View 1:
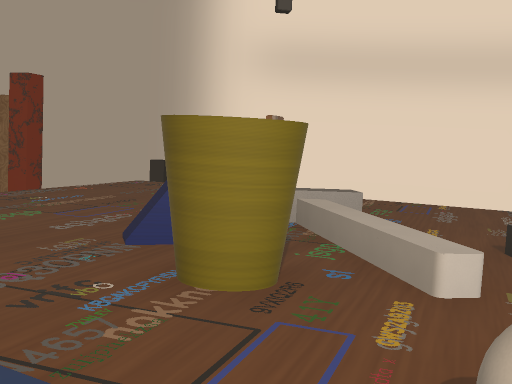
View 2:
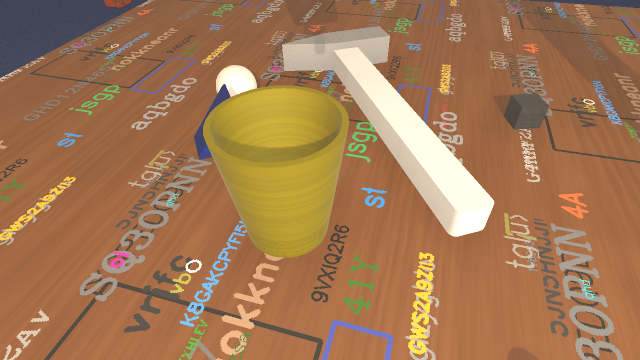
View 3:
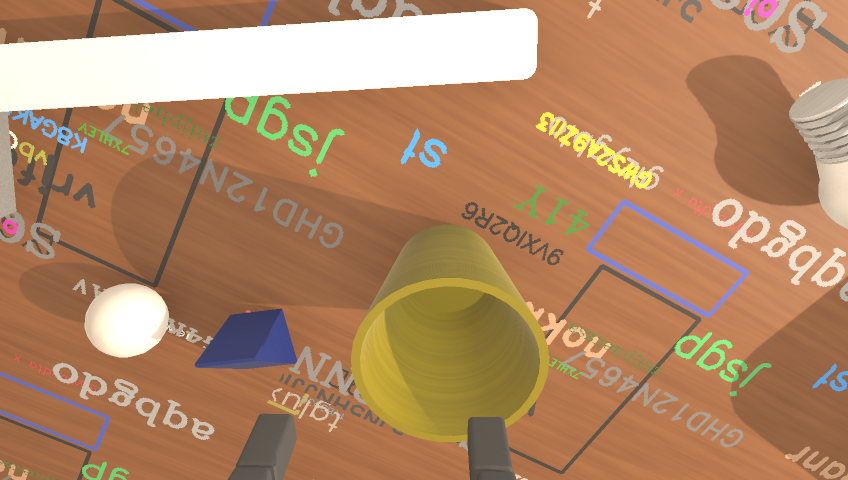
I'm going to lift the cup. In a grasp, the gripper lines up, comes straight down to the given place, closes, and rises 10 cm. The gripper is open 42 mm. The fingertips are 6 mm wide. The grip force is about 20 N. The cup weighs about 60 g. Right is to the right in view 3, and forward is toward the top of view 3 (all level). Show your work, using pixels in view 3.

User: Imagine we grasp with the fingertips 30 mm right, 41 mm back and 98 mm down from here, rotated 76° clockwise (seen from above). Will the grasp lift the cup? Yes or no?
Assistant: Open fingertips: (463, 303) and (482, 380)
Their height above the table: 53 mm
Way in: a finger hits the cup at (497, 428).
Answer: No
